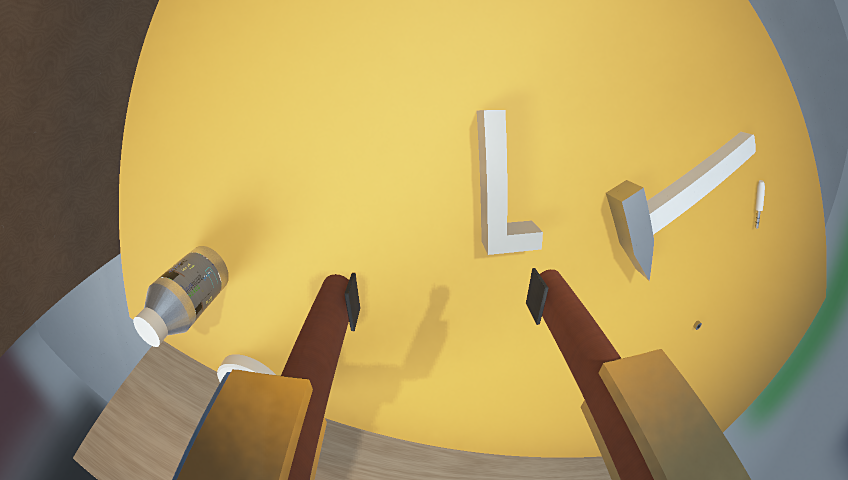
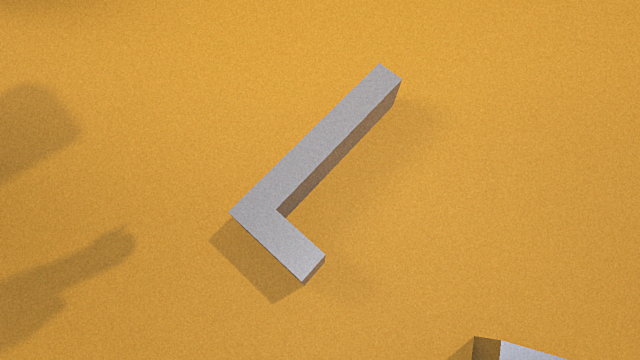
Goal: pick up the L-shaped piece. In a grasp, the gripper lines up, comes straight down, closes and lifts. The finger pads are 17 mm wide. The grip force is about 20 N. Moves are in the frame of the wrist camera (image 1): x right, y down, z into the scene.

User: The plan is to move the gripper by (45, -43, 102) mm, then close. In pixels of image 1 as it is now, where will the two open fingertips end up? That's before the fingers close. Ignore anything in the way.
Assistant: (451, 206) and (538, 206)

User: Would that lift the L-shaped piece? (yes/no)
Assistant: yes
